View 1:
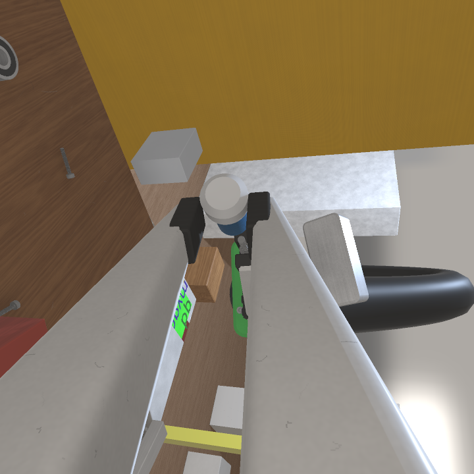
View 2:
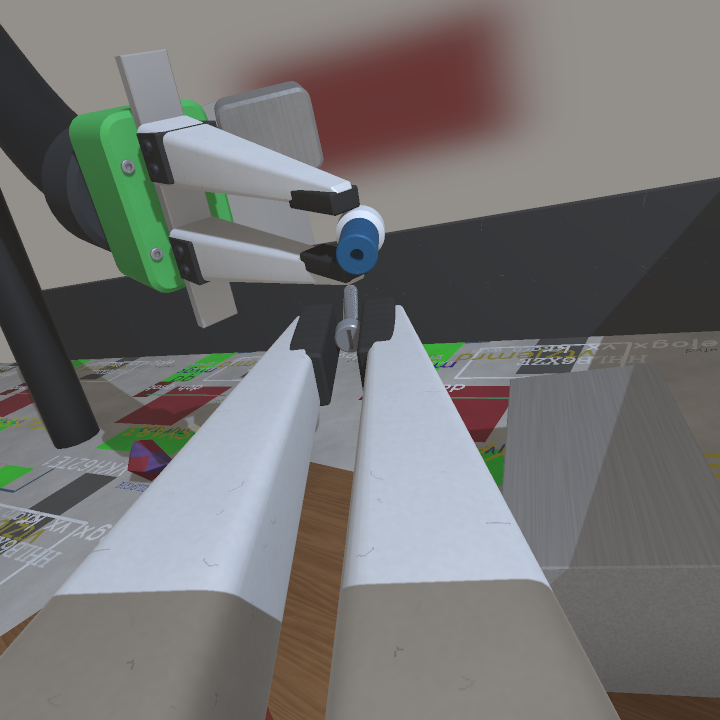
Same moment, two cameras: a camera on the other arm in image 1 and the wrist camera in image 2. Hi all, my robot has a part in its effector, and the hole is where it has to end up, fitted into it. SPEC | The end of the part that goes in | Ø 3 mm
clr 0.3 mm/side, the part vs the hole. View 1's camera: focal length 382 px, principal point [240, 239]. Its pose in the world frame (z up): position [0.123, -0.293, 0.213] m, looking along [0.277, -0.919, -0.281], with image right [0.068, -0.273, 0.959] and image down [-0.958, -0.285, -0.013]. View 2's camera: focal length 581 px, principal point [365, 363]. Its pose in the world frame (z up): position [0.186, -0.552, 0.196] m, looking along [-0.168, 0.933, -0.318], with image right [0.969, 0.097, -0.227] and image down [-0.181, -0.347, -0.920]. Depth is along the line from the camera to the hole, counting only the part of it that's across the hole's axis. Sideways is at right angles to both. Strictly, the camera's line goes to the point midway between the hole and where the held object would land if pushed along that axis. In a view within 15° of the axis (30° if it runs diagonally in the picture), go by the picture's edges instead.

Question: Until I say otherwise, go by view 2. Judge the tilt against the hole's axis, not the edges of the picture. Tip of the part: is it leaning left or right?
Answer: Left.
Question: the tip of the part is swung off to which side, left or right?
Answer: left
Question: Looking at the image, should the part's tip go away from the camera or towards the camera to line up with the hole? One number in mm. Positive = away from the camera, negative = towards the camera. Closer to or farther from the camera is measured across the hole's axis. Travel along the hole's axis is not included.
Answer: 0.2
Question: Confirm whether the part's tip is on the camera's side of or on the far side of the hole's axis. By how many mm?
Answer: 0.2 mm to the camera's side
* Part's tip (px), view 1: [241, 239]
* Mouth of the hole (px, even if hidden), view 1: [233, 220]
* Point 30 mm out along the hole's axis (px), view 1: [242, 243]
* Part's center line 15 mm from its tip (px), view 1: [244, 246]
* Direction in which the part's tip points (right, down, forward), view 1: [-0.10, -0.21, -0.97]
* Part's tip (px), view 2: [350, 290]
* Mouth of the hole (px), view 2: [356, 255]
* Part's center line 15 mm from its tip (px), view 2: [350, 320]
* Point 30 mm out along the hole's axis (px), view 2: [348, 304]
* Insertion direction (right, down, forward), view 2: [0.04, -0.50, 0.87]
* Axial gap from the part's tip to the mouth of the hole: 23.2 mm
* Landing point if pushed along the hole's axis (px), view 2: [356, 254]
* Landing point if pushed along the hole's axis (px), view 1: [234, 220]
